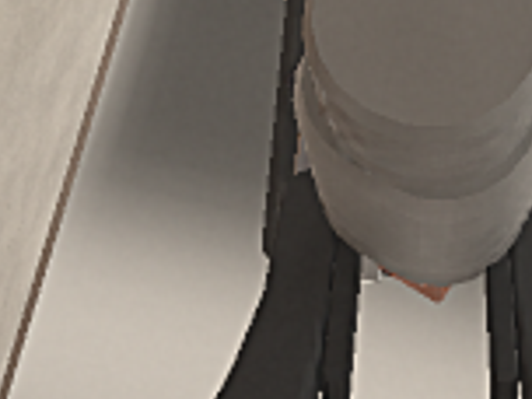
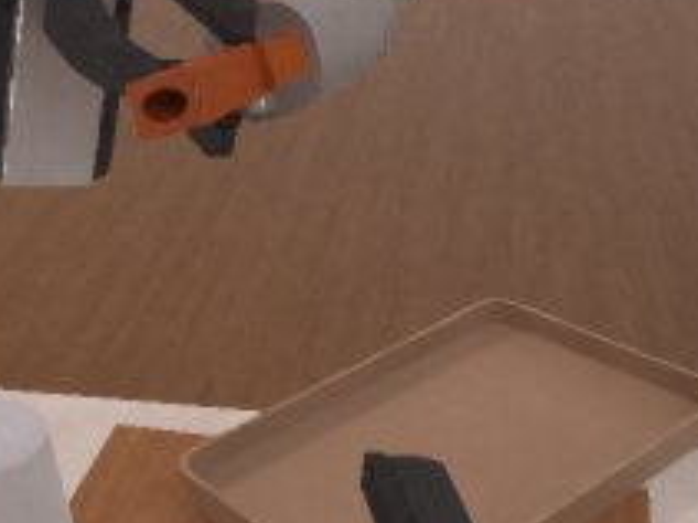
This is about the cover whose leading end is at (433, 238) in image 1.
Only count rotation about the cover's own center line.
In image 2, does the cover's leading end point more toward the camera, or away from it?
toward
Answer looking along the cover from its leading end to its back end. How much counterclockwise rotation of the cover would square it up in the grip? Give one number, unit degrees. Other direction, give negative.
-30
